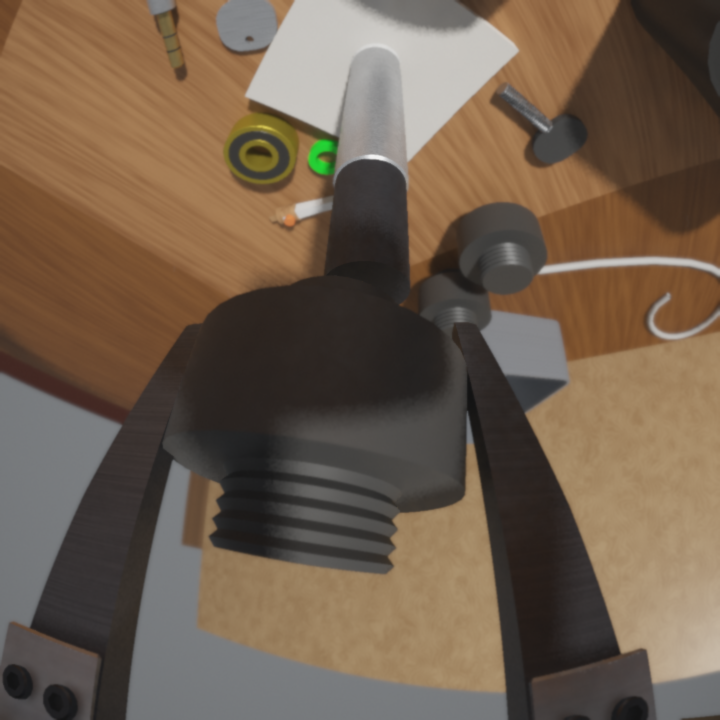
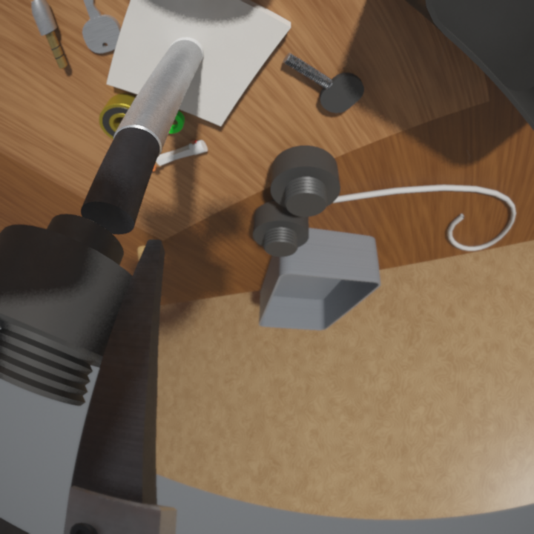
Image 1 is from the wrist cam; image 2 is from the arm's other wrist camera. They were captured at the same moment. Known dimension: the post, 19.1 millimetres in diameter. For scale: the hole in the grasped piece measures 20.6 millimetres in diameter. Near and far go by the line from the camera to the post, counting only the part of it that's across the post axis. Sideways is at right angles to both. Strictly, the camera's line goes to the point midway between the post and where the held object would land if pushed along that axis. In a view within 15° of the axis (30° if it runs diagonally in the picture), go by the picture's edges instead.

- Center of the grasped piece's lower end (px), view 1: [339, 318]
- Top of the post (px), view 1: [366, 288]
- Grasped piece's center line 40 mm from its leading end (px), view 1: [306, 515]
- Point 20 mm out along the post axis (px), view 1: [362, 373]
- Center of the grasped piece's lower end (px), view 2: [86, 239]
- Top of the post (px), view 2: [107, 219]
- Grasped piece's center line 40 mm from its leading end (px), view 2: [41, 361]
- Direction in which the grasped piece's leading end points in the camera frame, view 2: [0.11, -0.86, 0.50]
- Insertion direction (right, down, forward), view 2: [0.04, -0.90, 0.43]
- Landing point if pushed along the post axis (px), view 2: [93, 219]
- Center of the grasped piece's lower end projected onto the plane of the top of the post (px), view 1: [341, 287]
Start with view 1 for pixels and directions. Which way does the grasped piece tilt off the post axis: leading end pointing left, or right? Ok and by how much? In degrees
Right, 4 degrees
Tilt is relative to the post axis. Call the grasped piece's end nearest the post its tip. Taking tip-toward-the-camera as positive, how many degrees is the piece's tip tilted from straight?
-4 degrees
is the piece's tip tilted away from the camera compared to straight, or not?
yes
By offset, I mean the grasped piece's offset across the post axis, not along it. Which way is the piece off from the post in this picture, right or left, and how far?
Left, 5.3 mm
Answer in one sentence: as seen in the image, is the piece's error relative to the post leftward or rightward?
Its error is leftward.
